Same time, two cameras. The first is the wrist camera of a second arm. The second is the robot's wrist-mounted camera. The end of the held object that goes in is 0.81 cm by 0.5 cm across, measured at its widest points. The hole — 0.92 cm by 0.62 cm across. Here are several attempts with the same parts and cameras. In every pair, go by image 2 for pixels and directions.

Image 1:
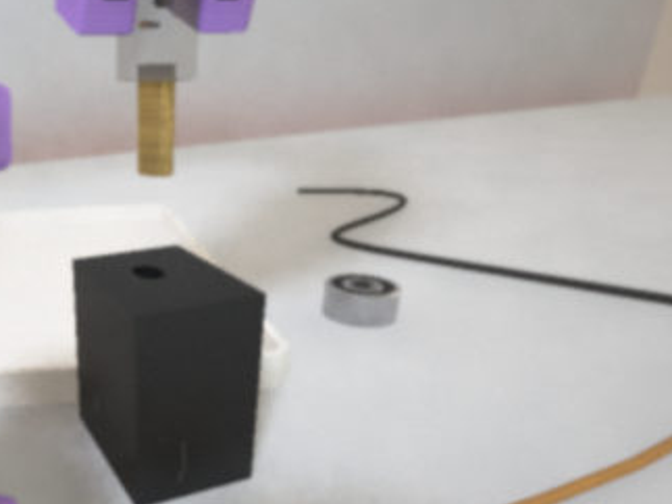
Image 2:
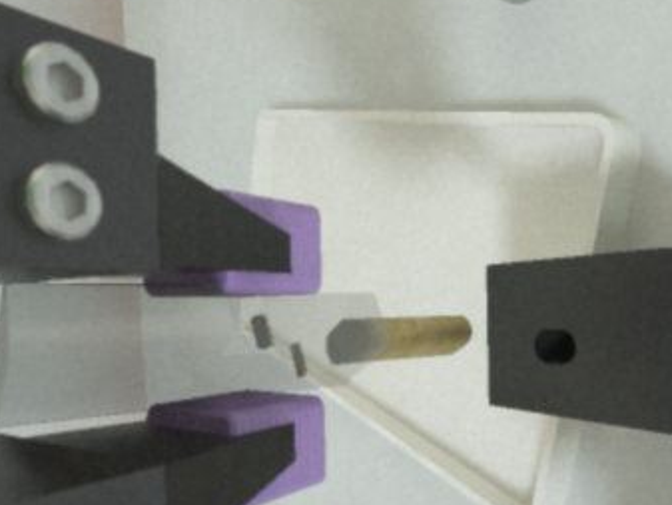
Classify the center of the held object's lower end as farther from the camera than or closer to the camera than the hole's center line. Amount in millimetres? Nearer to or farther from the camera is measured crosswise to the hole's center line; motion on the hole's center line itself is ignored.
Farther, 2.4 mm
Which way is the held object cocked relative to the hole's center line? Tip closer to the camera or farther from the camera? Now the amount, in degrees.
Farther, 1°
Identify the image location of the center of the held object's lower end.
[456, 335]
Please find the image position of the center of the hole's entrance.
[554, 346]
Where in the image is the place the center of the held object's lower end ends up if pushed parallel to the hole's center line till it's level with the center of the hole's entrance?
[542, 330]

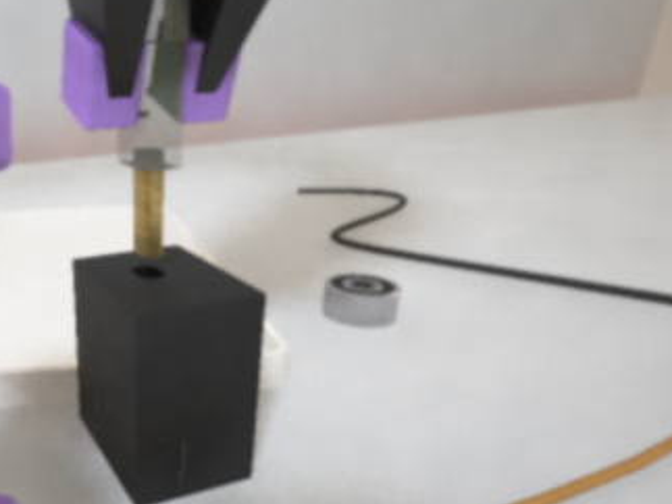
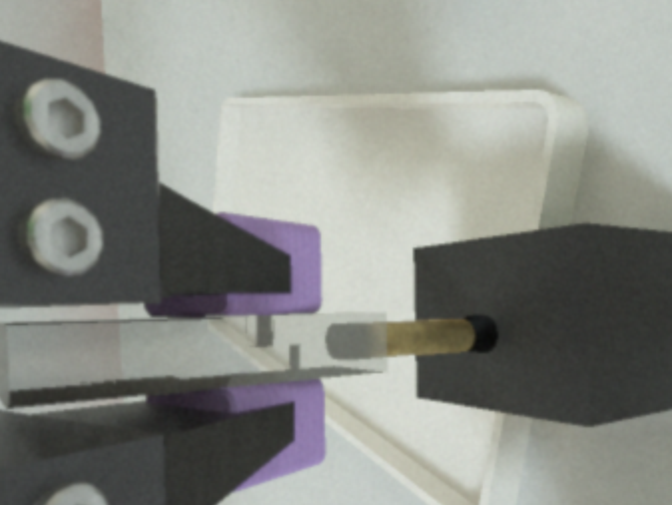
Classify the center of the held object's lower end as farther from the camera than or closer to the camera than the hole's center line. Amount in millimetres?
0.0 mm
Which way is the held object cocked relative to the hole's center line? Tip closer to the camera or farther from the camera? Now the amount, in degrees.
0°
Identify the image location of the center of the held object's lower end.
[457, 335]
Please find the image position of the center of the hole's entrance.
[477, 333]
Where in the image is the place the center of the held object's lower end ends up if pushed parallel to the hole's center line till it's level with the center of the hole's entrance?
[477, 333]

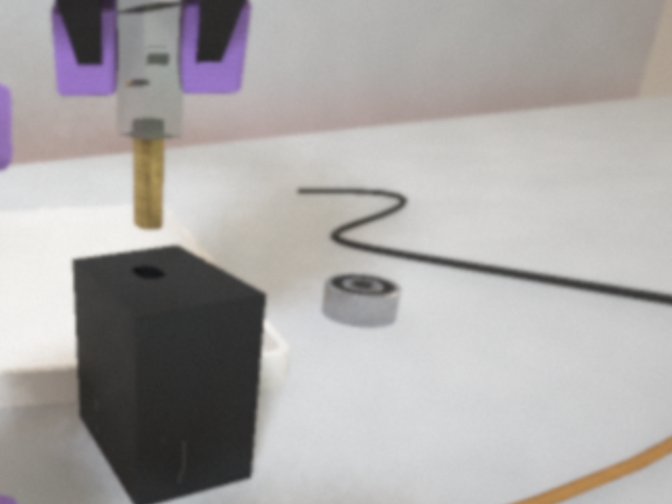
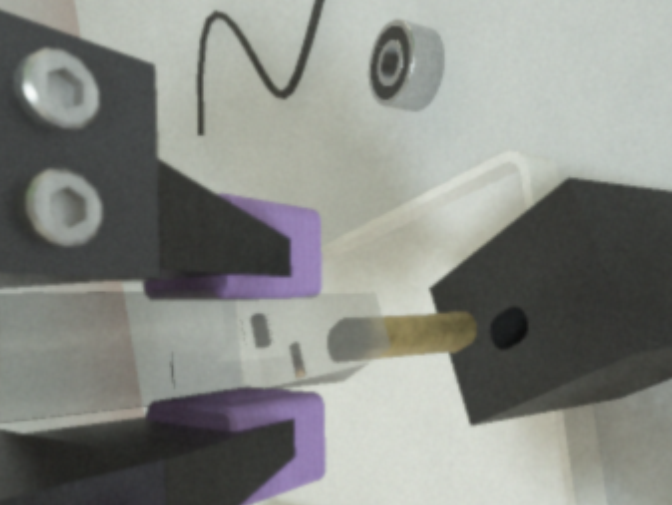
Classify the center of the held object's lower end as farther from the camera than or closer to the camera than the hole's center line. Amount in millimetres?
Farther, 0.1 mm
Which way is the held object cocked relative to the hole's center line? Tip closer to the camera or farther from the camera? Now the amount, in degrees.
0°
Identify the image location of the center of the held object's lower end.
[460, 332]
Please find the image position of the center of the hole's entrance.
[508, 328]
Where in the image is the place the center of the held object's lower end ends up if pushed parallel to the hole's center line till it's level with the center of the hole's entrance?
[508, 328]

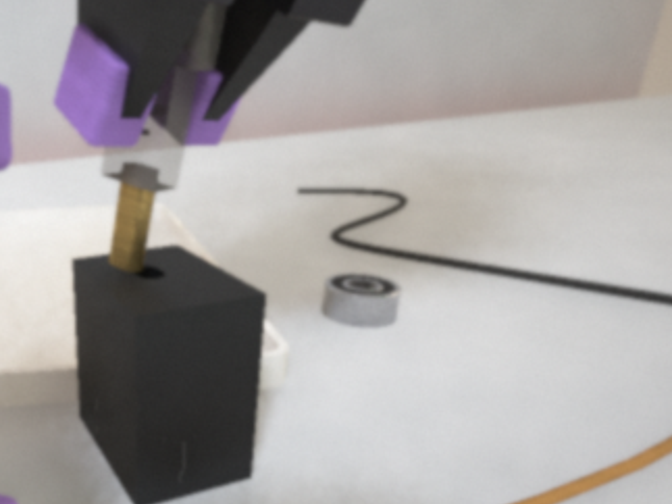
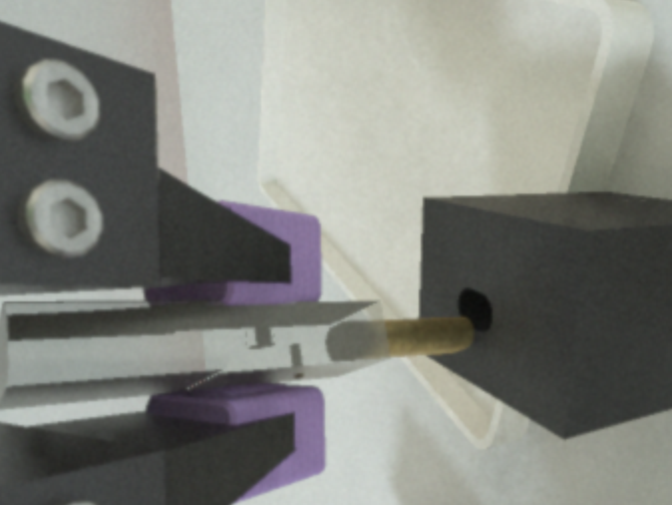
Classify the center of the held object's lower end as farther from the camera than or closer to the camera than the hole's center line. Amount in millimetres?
Farther, 3.5 mm
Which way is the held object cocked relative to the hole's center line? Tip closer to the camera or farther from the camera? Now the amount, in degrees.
Farther, 9°
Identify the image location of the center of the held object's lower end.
[457, 335]
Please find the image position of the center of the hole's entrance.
[474, 309]
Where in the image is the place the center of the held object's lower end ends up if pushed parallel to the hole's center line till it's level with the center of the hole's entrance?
[465, 333]

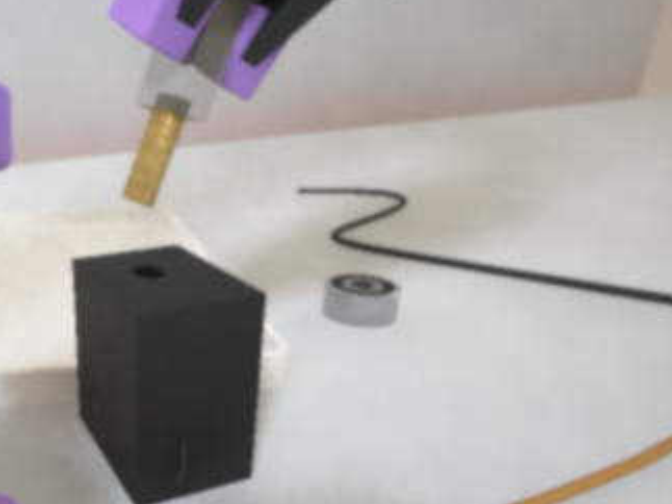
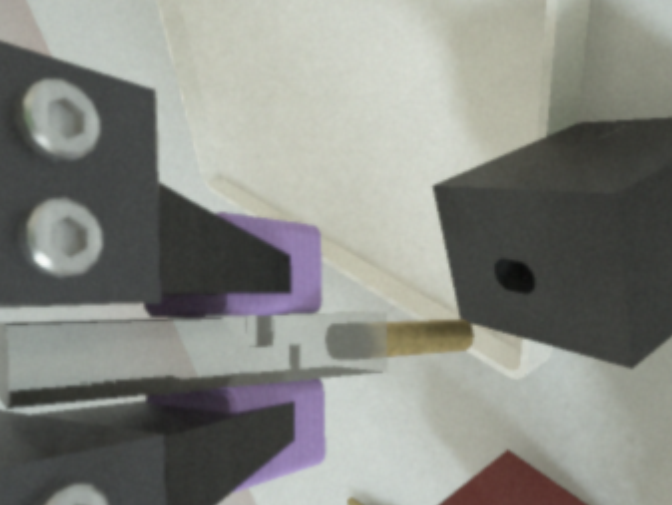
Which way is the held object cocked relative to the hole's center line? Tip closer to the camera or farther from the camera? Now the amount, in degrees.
Farther, 11°
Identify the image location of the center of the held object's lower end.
[457, 335]
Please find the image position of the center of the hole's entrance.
[514, 276]
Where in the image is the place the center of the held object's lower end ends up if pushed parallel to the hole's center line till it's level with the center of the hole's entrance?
[522, 294]

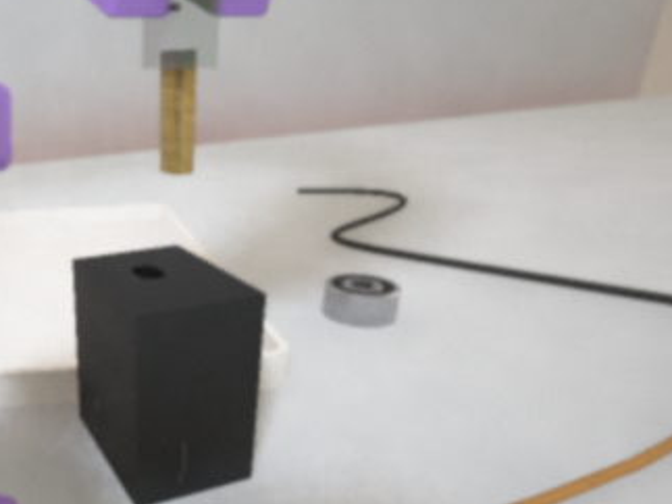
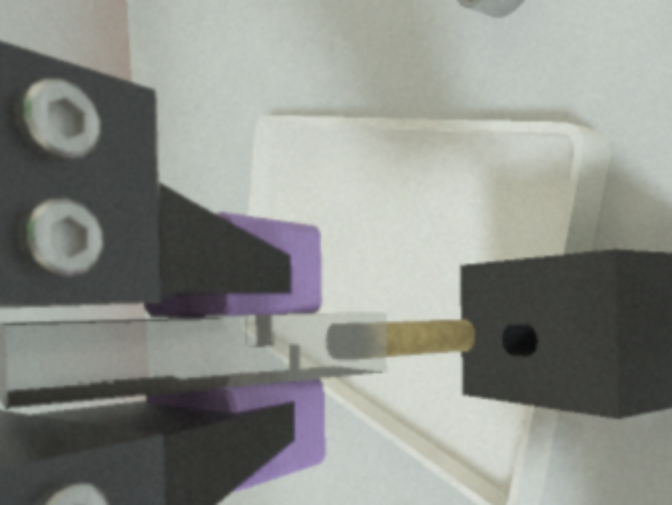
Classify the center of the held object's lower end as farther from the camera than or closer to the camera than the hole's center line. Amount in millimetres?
Closer, 8.3 mm
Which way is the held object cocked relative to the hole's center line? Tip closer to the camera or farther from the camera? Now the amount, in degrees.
0°
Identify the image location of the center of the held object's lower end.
[458, 335]
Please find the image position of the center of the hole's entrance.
[519, 340]
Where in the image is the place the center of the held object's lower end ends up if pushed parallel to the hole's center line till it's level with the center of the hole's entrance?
[553, 329]
